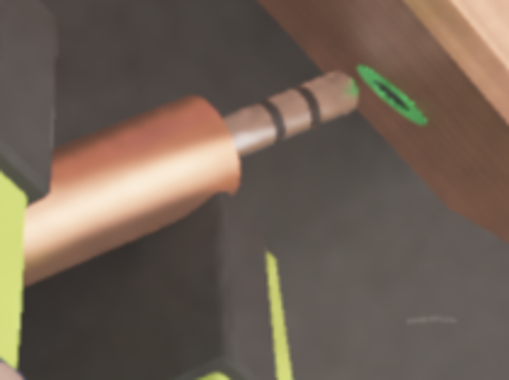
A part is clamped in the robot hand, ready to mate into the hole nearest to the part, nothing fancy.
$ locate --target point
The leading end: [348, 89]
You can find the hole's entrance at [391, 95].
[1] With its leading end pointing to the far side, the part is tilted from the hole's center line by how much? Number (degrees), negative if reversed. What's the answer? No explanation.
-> 26

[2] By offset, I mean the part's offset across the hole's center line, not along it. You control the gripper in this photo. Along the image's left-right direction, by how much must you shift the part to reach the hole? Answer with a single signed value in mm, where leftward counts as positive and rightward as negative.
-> -3 mm

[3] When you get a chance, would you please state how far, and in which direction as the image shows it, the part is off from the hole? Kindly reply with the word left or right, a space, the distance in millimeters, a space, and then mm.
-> left 3 mm

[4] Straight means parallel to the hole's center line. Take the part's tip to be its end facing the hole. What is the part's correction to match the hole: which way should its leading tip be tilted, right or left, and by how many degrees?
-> Left, 22 degrees

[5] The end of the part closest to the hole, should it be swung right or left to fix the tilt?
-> It should be swung left.

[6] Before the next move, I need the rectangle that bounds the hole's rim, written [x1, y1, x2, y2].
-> [374, 79, 409, 110]

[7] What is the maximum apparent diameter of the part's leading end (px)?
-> 30 px

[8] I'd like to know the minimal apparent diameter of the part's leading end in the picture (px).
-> 16 px

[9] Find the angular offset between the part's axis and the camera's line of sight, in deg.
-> 57°

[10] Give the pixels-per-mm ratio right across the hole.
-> 12.5

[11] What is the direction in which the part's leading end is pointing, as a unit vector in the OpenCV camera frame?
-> [0.83, -0.31, 0.46]

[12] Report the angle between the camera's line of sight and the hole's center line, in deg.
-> 80°

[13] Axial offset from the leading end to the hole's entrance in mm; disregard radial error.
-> 2 mm

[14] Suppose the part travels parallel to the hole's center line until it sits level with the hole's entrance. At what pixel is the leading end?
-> [363, 72]

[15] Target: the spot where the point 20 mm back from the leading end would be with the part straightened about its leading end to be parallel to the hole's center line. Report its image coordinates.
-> [184, 275]

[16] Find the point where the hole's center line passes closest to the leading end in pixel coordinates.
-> [376, 112]
